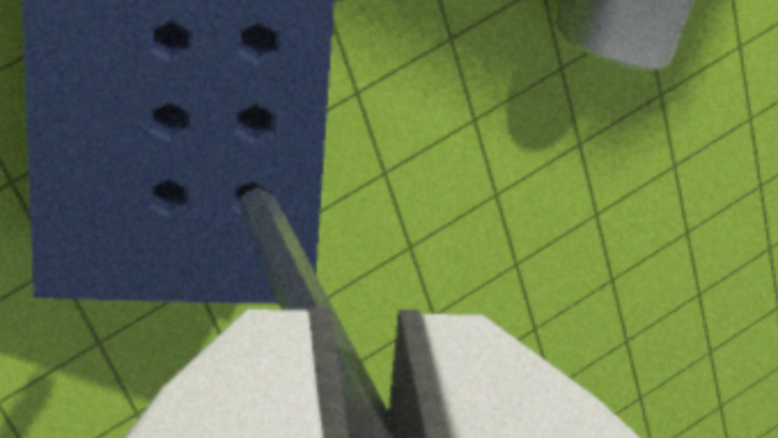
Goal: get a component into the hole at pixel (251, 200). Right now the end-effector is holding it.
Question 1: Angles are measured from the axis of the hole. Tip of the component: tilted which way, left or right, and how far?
7° to the left
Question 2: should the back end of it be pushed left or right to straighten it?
left
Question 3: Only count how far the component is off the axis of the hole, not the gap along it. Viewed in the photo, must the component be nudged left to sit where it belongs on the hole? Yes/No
Yes
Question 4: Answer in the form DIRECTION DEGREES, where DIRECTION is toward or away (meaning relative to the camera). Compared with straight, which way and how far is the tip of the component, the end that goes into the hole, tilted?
away 17
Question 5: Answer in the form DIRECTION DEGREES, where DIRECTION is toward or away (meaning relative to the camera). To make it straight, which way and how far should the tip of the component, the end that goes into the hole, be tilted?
toward 17
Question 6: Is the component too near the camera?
Yes
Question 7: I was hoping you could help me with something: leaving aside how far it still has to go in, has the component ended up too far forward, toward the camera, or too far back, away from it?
forward
